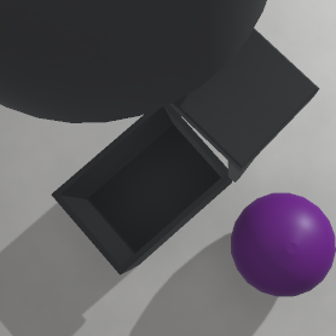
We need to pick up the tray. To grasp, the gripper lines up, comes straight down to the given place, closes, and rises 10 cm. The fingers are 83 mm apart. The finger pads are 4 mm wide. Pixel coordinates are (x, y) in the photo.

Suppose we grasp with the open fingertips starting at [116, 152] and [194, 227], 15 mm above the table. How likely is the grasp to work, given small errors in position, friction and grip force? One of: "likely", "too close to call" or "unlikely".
likely
